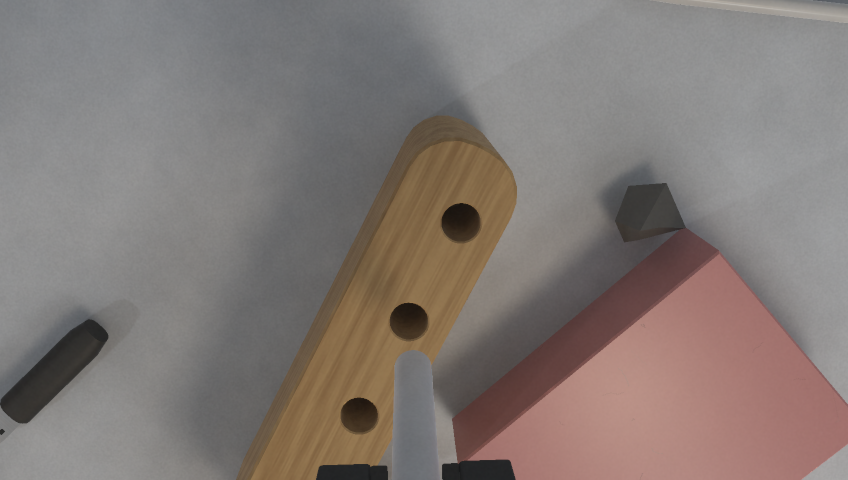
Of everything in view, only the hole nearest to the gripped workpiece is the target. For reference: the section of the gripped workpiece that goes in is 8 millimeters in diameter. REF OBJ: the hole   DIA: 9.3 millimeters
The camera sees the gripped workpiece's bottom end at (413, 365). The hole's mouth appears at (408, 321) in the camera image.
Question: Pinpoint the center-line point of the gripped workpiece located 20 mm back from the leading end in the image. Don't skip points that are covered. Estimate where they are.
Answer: (413, 404)
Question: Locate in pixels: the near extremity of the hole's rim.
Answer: (408, 303)
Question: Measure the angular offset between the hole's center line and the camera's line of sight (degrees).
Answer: 18.5
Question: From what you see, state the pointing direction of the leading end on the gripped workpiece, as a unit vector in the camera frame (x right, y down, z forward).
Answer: [-0.02, -0.24, 0.97]
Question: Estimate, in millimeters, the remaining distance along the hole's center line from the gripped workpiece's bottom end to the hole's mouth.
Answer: 21.8 mm
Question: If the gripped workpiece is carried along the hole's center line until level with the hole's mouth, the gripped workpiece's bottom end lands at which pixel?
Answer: (412, 332)
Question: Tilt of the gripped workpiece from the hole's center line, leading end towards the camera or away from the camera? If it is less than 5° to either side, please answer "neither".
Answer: neither
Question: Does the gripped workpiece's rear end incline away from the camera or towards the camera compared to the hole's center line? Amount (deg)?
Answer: 1.0° away
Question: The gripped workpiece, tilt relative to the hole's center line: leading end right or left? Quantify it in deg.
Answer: 0.2° right
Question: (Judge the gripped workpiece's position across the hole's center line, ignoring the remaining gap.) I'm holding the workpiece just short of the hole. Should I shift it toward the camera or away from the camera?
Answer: I should shift it toward the camera.
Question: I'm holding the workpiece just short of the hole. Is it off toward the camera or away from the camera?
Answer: It's off away from the camera.
